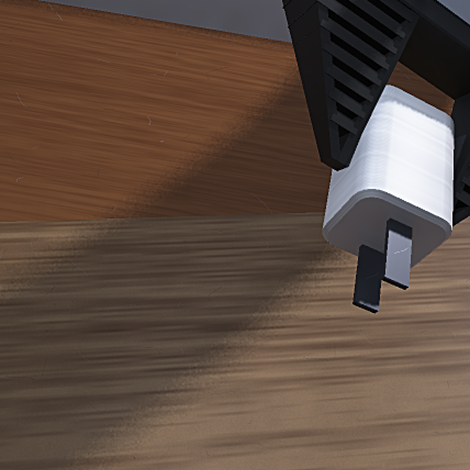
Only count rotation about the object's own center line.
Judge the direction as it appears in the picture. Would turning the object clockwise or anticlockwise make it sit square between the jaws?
clockwise
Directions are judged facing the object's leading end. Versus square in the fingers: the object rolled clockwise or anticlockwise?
anticlockwise
